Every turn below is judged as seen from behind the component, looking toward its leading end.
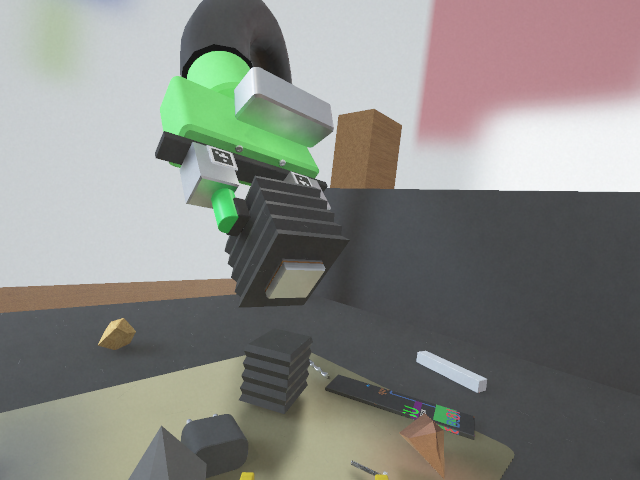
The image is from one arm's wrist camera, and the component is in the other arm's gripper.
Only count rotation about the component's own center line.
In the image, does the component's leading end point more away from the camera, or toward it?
toward

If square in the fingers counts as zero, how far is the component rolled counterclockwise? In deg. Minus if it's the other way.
-7
